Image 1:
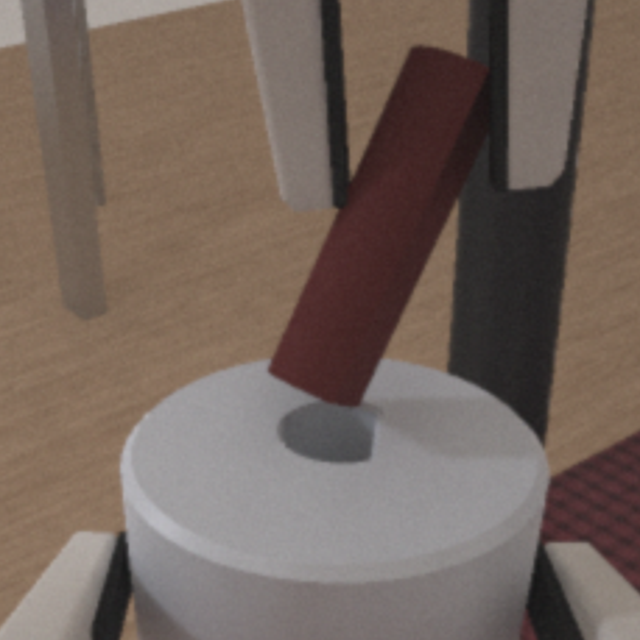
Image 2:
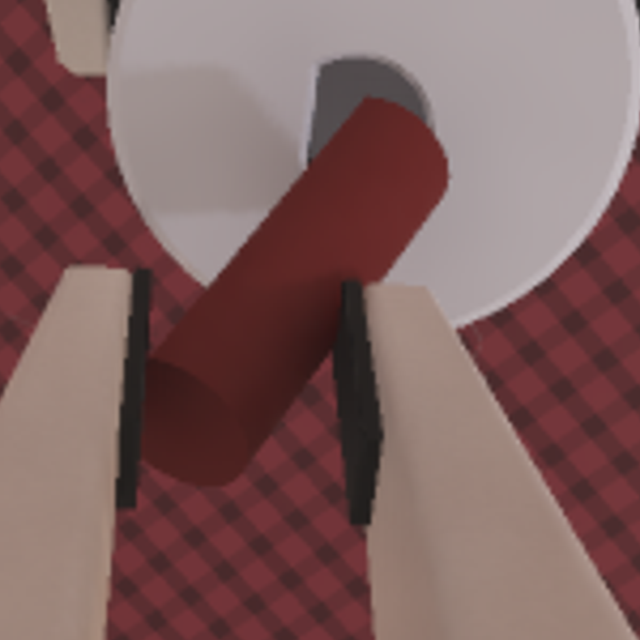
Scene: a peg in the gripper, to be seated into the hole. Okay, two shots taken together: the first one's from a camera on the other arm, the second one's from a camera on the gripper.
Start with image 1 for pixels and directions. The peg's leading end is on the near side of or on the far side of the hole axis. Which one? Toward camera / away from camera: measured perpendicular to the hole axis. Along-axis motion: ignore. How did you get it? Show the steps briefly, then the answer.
Image 1: tip at [317, 393], hole at [340, 430]
Image 2: tip at [381, 159], hole at [352, 131]
Let g be the gap along the axis, d the offset away from image 1's camera, and s the offset to the right in image 1
s ≈ -2.9 mm
In image 1 it looks 4.5 mm out along the axis: 0.87 g + 0.5 d + 0.01 s = 4.5
In image 2 it looks 2.3 mm out along the axis: 0.23 g + 0.97 d + 0.07 s = 2.3
Solving: g = 4.3 mm, d = 1.6 mm
Answer: Far side
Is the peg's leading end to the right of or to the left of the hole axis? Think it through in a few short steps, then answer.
Tip at [317, 393], hole at [340, 430]
Gap along the axis ≈ 4.3 mm
Pushed straight in, it lands at [317, 423]
Its miss has a component of 23.3 px left
Scale that way ≈ 7.97 px/mm
Offset = 23.3 / 7.97 = 2.9 mm
Answer: Left
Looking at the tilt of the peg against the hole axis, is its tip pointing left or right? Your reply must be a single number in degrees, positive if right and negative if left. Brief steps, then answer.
Tip at [317, 393]
30 mm back along its center line: [426, 157]
If it were straight, that would be at [325, 145]
The difference has a component of 105.5 px right
At about 9.01 px/mm, that's 105.5 / 9.01 = 11.7 mm
Its tail end leans asin(11.7 / 30) = 23° that way, so its tip points left
Answer: -23
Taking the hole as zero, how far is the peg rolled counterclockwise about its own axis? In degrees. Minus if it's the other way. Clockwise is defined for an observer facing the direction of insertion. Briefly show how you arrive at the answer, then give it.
Across its tip, its midline runs from [280, 375] to [356, 411]
Matched to the hole, that would run from [277, 375] to [358, 411]
So it's rolled about 18° clockwise
Answer: -18
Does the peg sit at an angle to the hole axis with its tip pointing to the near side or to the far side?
Near side
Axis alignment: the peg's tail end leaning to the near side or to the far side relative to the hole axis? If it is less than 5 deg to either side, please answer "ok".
Far side
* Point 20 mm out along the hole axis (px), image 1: [346, 278]
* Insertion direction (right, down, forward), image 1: [0.05, 0.79, 0.61]
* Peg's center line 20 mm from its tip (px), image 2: [285, 281]
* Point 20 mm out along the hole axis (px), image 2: [345, 183]
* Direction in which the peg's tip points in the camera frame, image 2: [0.54, -0.62, 0.57]
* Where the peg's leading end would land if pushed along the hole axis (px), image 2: [381, 149]
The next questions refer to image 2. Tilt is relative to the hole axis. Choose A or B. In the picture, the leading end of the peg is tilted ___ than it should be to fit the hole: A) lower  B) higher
B
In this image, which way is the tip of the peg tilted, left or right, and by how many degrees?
Right, 23 degrees
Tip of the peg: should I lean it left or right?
Left.
